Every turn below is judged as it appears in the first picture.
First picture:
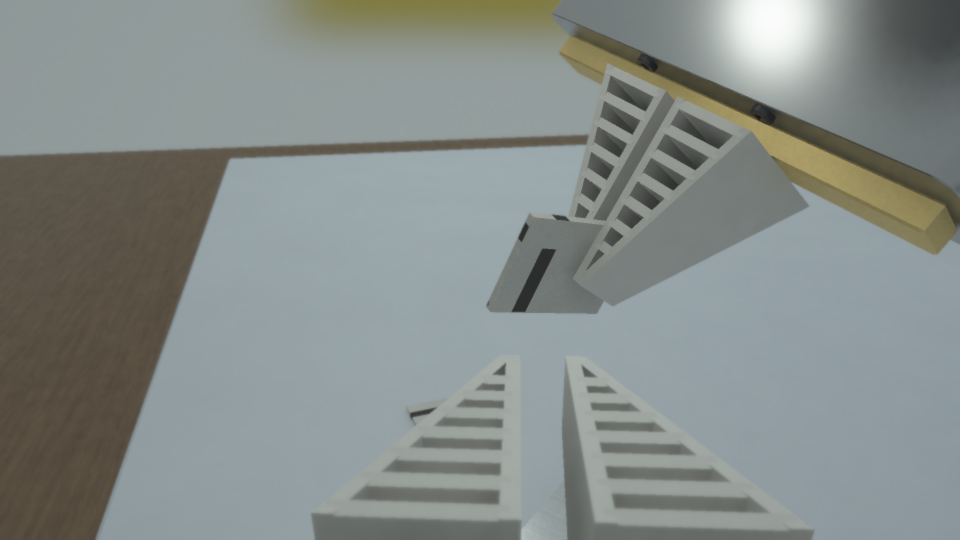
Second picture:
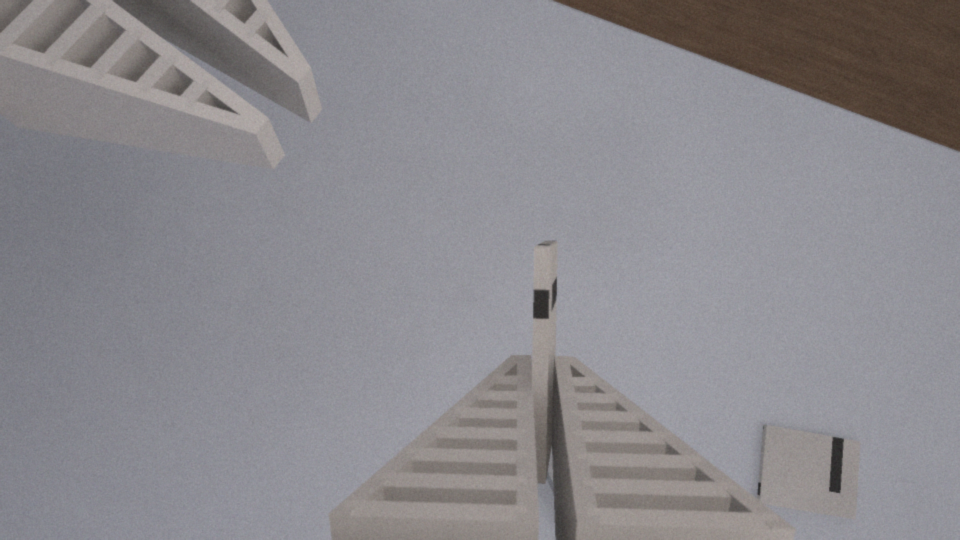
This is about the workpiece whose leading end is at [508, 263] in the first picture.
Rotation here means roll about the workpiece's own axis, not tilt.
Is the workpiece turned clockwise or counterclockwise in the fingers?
Clockwise

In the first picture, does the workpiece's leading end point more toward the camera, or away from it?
Toward

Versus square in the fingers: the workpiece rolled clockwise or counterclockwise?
Clockwise
